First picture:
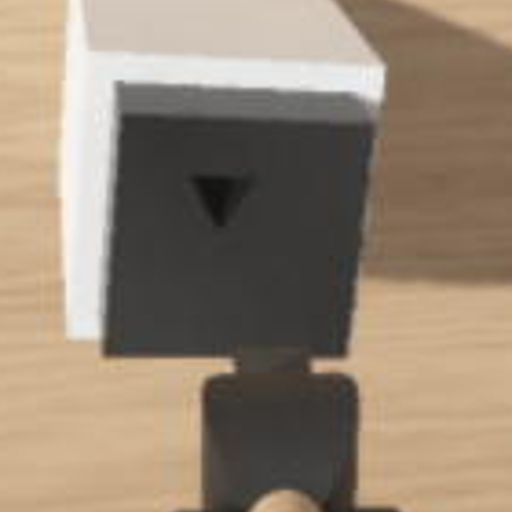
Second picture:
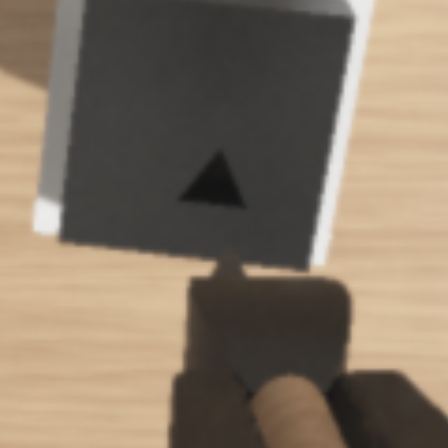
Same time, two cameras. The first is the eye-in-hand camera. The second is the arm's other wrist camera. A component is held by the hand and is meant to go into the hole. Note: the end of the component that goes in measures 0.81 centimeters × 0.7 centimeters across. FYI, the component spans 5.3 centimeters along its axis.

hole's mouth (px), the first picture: [222, 195]
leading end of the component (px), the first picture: [270, 366]
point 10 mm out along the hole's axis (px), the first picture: [231, 224]
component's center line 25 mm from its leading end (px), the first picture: [281, 497]
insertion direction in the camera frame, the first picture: [-0.19, -0.28, 0.94]
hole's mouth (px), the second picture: [214, 185]
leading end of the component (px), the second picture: [227, 283]
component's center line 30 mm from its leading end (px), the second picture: [279, 418]
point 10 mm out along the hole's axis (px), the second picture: [217, 211]
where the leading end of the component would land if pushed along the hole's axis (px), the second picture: [214, 162]
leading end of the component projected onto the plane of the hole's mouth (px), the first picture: [223, 217]
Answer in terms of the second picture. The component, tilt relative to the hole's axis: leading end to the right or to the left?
left
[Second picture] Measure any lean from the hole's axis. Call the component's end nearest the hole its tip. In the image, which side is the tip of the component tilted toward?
Left
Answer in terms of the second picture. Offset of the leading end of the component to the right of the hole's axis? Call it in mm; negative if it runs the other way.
0
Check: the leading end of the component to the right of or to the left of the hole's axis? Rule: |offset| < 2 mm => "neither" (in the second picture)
neither
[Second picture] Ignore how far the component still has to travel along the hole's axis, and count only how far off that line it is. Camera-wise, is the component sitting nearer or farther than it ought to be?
nearer
